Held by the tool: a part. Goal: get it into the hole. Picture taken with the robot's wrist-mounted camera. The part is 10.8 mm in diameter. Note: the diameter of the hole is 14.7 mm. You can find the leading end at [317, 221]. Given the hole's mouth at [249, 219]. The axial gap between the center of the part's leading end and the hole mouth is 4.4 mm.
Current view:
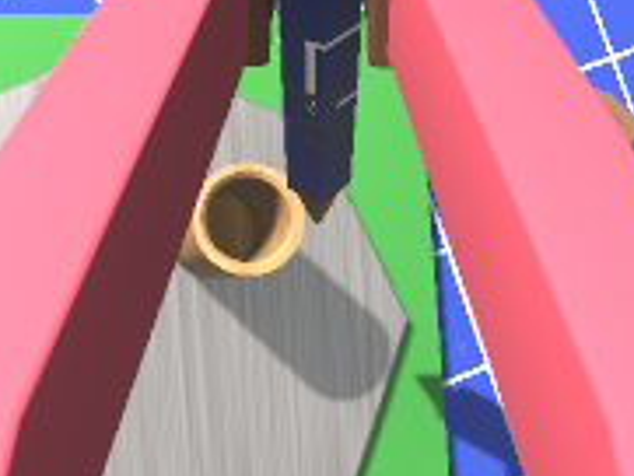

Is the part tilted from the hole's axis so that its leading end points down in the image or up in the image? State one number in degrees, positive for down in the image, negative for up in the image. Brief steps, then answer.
Leading end at [317, 221]
50 mm back along its center line: [318, 77]
If it were straight, that would be at [408, 195]
The difference has a component of 119.6 px up in the image
At about 7.81 px/mm, that's 119.6 / 7.81 = 15.3 mm
Its tail end leans asin(15.3 / 50) = 18° that way, so its leading end points down in the image
Answer: +18
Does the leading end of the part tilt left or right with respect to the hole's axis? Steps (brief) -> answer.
Leading end at [317, 221]
50 mm back along its center line: [318, 77]
If it were straight, that would be at [408, 195]
The difference has a component of 81.8 px left
At about 7.63 px/mm, that's 81.8 / 7.63 = 10.7 mm
Its tail end leans asin(10.7 / 50) = 12° that way, so its leading end points right
Answer: right
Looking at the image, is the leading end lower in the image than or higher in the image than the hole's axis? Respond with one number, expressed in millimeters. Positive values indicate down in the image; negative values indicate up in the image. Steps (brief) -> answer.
Leading end at [317, 221], hole at [249, 219]
Gap along the axis ≈ 4.4 mm
Pushed straight in, it lands at [311, 223]
Its miss has a component of 3.0 px down in the image
Scale that way ≈ 5.88 px/mm
Offset = 3.0 / 5.88 = 0.5 mm
Answer: +0.5
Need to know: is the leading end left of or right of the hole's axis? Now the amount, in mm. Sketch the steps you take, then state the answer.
Leading end at [317, 221], hole at [249, 219]
Gap along the axis ≈ 4.4 mm
Pushed straight in, it lands at [311, 223]
Its miss has a component of 62.1 px right
Scale that way ≈ 5.82 px/mm
Offset = 62.1 / 5.82 = 10.7 mm
Answer: right, 10.7 mm
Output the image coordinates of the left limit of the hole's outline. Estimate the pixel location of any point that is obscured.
[205, 217]
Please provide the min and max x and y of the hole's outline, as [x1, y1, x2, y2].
[205, 176, 291, 262]
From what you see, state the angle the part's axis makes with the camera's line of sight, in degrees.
22°
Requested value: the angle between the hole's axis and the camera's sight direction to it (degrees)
11°
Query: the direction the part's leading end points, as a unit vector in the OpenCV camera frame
[0.01, 0.56, 0.83]
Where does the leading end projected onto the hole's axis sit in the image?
[253, 217]
